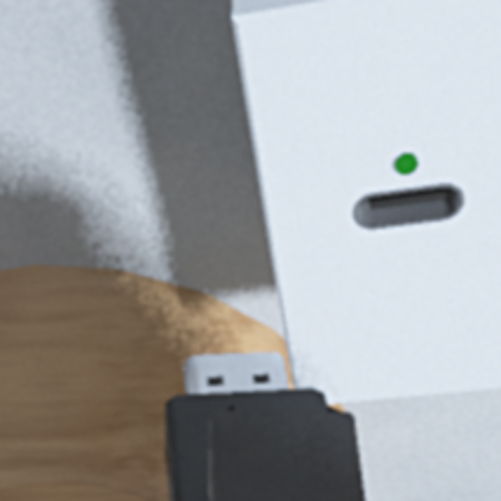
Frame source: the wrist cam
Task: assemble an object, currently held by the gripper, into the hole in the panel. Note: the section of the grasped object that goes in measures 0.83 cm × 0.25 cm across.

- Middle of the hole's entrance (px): (407, 206)
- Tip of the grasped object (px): (233, 363)
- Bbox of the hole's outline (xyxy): [356, 186, 460, 226]
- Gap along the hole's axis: 1.74 cm
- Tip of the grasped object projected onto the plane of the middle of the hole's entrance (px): (242, 227)

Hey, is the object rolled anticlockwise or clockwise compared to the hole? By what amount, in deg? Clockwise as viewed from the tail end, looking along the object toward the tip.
12.2° clockwise

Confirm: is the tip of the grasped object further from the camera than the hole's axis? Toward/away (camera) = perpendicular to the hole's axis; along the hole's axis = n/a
Yes

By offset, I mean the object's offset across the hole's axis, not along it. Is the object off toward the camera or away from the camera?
away from the camera

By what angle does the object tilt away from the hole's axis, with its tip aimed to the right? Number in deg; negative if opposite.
-8.7

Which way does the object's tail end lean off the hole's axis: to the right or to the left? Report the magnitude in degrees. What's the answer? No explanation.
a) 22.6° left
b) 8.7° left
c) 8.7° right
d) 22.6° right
c

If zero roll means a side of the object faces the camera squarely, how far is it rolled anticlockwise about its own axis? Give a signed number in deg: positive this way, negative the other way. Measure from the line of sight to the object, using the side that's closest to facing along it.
-9.3
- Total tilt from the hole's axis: 8.8°
